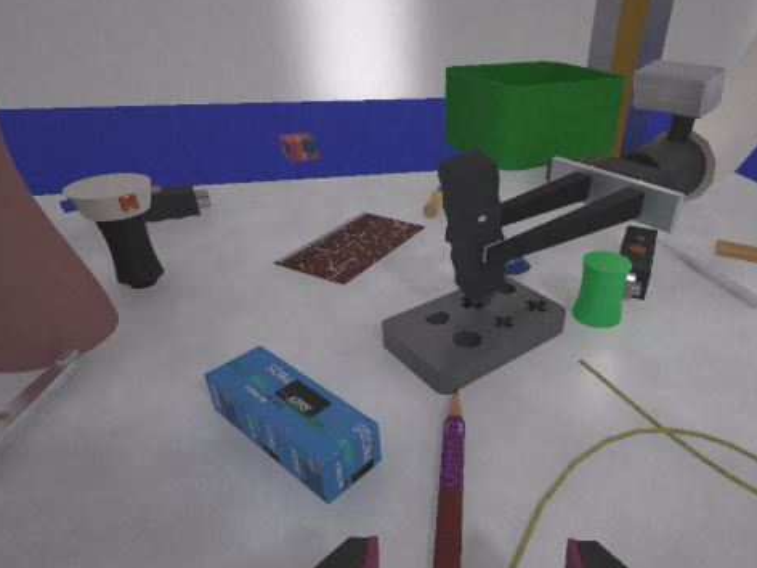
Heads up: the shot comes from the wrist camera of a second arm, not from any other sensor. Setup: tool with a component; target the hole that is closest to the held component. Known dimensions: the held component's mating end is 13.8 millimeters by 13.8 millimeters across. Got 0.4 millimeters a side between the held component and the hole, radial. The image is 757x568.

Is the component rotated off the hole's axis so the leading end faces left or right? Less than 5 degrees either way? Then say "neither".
Right
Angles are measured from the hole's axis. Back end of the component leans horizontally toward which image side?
Left
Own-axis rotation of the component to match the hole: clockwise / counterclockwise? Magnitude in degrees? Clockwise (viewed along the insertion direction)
Unclear from this view: somewhere between 0 degrees and 29 degrees counterclockwise. A closer look or another angle would help.
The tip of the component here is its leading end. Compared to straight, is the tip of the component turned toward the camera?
No
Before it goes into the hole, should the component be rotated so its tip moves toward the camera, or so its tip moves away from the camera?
It should be rotated so its tip moves toward the camera.
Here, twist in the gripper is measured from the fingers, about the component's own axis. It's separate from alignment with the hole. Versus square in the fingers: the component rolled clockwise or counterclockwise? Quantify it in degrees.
Hard to tell from this view: probably between 38 degrees clockwise and 9 degrees clockwise. A closer look or another angle would help.
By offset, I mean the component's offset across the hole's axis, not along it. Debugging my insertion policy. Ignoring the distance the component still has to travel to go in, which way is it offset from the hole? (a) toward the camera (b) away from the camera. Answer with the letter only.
a
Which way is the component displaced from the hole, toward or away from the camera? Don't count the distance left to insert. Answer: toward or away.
toward
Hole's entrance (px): (472, 302)
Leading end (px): (482, 298)
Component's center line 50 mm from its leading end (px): (473, 217)
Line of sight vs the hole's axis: 58 degrees
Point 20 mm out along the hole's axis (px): (474, 270)
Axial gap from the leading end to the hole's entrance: 4.8 mm
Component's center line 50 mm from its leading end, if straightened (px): (486, 210)
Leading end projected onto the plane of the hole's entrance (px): (481, 305)
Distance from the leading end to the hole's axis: 5.8 mm
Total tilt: 12 degrees
